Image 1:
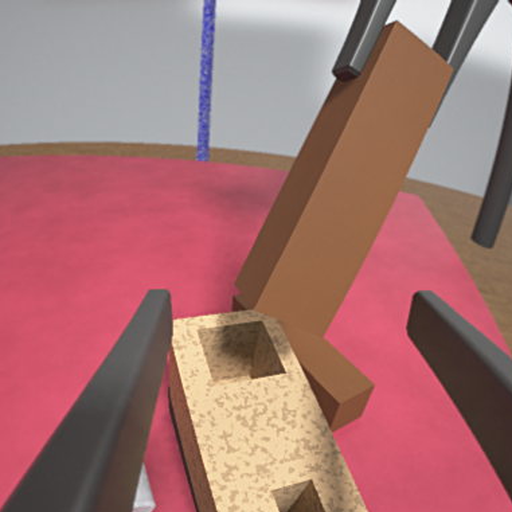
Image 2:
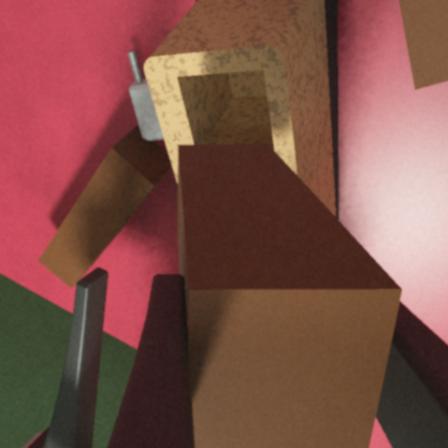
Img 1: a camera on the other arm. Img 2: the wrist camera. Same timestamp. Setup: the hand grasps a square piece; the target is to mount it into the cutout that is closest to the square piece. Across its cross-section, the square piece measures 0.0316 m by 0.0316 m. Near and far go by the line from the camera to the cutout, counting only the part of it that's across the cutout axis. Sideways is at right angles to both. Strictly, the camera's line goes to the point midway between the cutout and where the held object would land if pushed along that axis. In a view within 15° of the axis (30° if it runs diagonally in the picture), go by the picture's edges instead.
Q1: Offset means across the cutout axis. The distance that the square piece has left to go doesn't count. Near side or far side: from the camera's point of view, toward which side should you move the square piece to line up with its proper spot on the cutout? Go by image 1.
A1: Far side
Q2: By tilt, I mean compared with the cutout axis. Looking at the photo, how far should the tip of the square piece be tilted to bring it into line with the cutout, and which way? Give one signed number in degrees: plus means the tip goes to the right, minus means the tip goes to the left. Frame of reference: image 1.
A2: 14°
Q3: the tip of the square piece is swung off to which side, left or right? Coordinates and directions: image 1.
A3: left
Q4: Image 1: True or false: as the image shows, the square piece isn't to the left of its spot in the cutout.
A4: True
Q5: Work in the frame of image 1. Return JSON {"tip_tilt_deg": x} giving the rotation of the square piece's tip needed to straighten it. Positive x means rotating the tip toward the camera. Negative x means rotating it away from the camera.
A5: {"tip_tilt_deg": -31}
